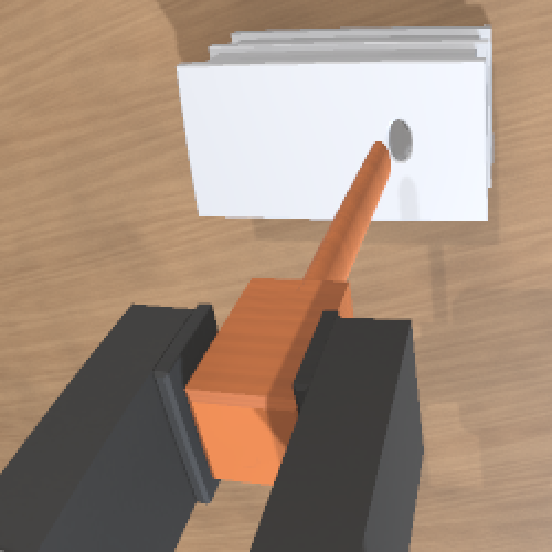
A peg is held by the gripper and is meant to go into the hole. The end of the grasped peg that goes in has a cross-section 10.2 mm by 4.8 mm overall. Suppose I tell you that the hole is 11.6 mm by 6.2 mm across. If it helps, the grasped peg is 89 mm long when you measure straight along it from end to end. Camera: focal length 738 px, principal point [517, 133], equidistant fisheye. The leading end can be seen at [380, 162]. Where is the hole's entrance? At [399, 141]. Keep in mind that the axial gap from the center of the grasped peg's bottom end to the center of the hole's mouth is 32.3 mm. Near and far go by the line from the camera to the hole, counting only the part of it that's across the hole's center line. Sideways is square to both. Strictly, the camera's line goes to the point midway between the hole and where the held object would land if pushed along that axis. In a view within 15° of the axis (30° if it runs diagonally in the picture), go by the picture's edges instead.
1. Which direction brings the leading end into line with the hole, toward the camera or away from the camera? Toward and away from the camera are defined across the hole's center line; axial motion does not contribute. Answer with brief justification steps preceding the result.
Leading end at [380, 162], hole at [399, 141]
Gap along the axis ≈ 32.3 mm
Pushed straight in, it lands at [401, 117]
Its miss has a component of 22.7 px toward the camera
Scale that way ≈ 3.59 px/mm
Offset = 22.7 / 3.59 = 6.3 mm
So: Away

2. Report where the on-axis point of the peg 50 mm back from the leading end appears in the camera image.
[326, 278]

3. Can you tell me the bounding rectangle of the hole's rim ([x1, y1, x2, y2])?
[387, 120, 411, 161]

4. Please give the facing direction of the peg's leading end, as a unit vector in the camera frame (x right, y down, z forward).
[0.00, -0.33, 0.94]

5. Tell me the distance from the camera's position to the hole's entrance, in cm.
19.4 cm

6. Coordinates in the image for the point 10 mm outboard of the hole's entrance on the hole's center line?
[393, 154]

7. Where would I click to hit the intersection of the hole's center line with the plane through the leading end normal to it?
[377, 190]

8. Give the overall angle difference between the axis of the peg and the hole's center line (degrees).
0°
